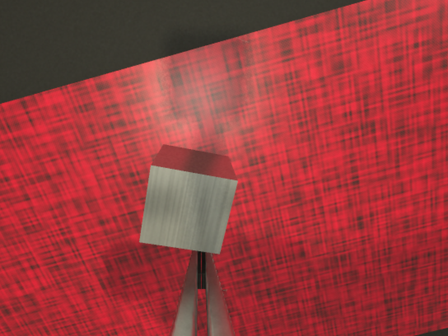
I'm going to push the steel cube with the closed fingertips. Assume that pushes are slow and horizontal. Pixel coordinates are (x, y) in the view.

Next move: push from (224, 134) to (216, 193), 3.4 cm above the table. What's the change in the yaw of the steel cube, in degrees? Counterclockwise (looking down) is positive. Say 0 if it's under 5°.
-21
